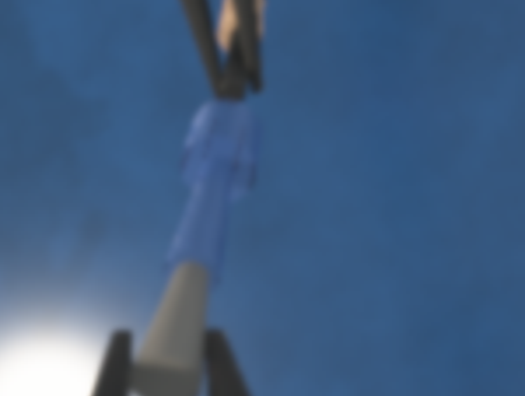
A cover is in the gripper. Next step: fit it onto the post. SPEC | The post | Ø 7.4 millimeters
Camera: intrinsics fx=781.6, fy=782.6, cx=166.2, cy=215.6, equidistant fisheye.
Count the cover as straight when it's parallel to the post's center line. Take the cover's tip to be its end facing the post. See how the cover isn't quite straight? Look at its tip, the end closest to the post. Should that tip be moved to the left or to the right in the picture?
Left
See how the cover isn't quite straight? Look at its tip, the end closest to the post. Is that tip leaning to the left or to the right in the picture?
Right
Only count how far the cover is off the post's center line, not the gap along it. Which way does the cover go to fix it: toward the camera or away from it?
Away from the camera, 2 mm.
